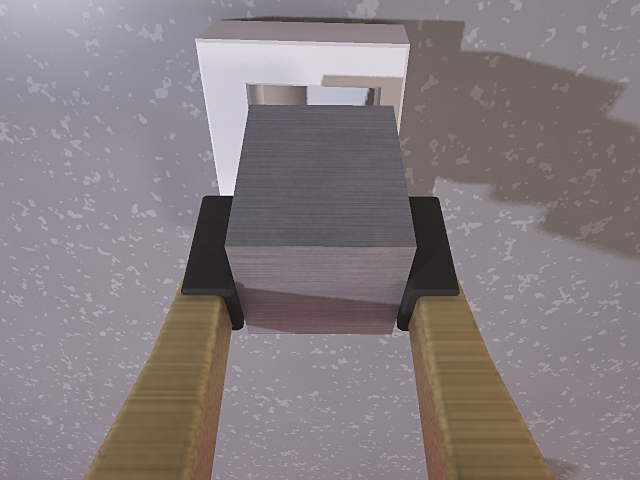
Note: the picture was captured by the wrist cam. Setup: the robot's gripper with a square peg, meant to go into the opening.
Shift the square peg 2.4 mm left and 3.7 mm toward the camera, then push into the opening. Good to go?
No. That move goes the wrong way. Tilt the square peg's tail end 6° left and 13° toward the camera, pivoting on its leading end. Move the square peg 2.4 mm left and 3.7 mm away from the camera. Then push it straight in.
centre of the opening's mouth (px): [313, 147]
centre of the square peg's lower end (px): [321, 160]
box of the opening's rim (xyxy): [248, 85, 378, 200]
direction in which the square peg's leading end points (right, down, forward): [0.00, -0.79, 0.62]
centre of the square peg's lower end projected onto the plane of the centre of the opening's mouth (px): [324, 135]
